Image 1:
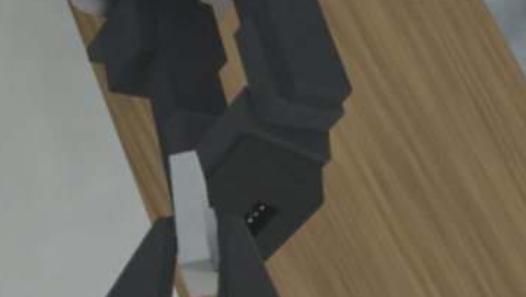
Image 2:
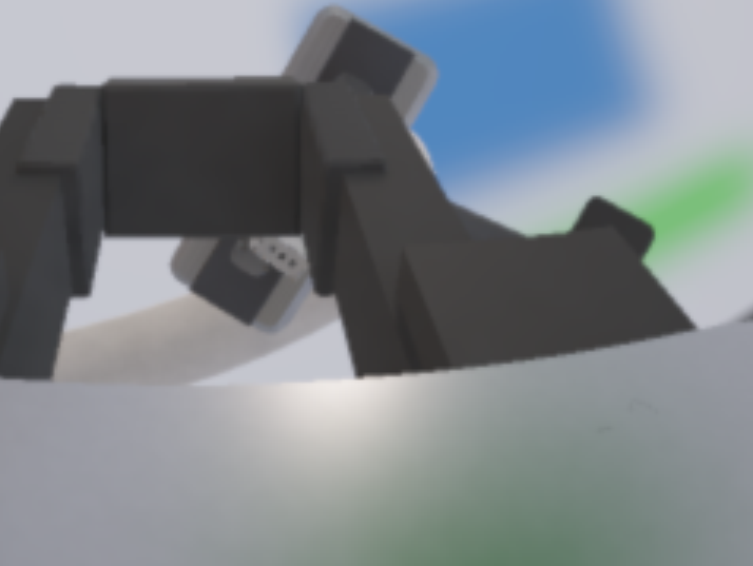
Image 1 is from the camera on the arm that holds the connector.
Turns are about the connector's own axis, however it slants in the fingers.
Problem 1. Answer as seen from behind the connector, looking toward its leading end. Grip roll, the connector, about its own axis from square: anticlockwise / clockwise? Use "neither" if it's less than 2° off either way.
Anticlockwise
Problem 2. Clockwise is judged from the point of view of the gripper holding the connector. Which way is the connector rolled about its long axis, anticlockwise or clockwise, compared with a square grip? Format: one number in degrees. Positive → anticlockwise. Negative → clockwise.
+8
